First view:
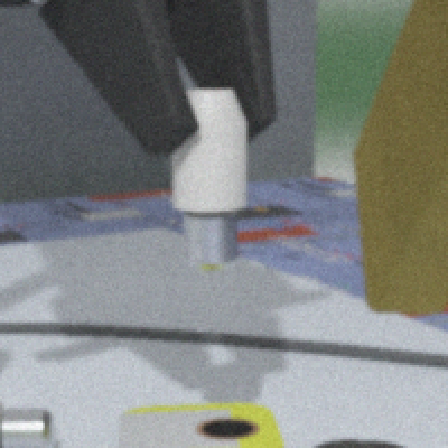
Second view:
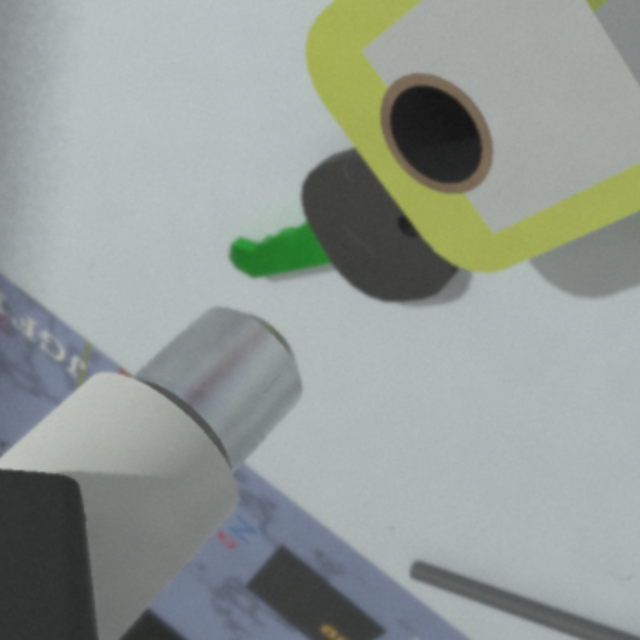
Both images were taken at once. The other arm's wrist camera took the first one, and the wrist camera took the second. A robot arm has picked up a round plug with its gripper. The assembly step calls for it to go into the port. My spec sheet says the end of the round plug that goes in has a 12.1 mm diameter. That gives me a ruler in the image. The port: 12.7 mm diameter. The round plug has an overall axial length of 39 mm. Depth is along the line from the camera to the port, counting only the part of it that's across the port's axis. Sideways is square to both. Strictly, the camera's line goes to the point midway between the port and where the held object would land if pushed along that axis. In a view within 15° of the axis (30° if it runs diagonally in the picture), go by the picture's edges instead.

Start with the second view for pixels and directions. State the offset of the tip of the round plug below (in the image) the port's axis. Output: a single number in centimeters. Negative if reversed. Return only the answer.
0.3
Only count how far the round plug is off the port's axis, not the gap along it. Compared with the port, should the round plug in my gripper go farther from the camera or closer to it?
It should go farther from the camera.
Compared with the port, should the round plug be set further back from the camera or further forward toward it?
Further back
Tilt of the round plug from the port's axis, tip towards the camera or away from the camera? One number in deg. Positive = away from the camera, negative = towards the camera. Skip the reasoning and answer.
0
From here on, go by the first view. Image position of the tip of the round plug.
(211, 266)
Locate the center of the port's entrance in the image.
(227, 428)
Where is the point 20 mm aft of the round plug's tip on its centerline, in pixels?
(209, 178)
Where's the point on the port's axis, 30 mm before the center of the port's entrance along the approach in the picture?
(226, 306)
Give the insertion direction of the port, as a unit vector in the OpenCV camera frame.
[0.03, 0.94, 0.33]
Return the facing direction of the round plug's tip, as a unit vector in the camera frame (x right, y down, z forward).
[0.03, 0.94, 0.33]
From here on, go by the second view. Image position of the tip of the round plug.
(260, 348)
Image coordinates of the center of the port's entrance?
(435, 136)
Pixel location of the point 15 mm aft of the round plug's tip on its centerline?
(153, 455)
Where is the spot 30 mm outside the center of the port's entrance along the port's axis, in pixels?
(283, 281)
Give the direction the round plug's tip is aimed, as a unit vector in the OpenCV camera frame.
[0.52, -0.65, 0.56]
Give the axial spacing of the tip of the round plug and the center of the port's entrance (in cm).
3.9
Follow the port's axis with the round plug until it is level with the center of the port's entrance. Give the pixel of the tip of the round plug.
(465, 143)
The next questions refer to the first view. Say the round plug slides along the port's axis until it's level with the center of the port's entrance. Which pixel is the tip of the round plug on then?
(214, 425)
